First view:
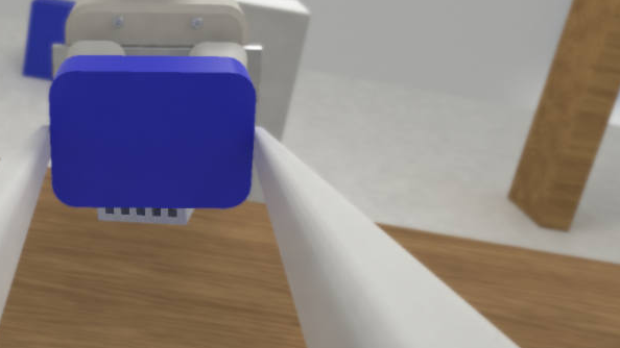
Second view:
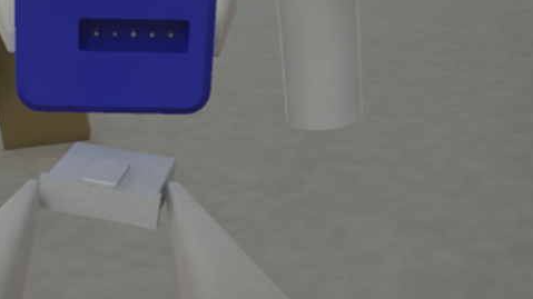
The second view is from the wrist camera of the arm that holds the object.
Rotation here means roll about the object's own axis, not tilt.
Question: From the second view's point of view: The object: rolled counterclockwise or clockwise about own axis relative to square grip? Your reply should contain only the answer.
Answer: clockwise
